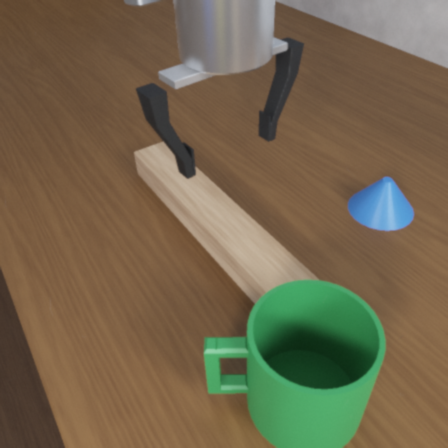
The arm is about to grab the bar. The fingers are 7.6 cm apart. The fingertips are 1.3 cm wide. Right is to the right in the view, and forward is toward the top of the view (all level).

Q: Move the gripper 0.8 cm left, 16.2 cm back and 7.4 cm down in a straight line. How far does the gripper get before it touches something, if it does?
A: About 15.7 cm
